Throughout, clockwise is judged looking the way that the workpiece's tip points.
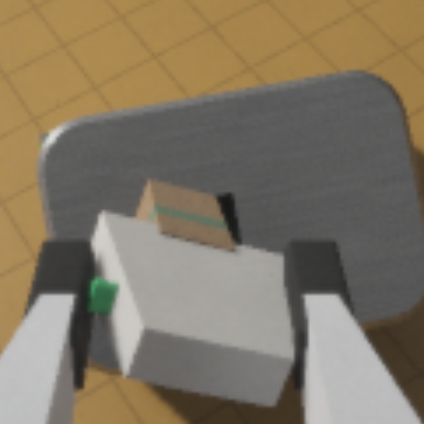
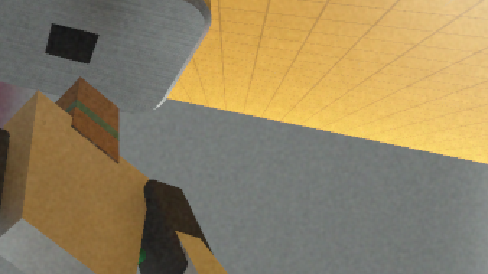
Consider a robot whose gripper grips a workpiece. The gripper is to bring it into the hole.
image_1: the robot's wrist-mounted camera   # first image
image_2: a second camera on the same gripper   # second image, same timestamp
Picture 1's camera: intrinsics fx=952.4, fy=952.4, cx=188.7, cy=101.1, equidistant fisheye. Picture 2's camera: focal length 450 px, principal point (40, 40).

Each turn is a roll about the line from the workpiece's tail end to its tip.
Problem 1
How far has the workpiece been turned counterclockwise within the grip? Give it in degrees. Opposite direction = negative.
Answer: -18.2
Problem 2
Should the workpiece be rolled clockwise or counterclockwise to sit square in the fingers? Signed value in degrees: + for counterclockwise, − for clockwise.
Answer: +18.2
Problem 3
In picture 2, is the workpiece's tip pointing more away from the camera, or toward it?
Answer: away
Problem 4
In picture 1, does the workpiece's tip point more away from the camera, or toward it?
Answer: away
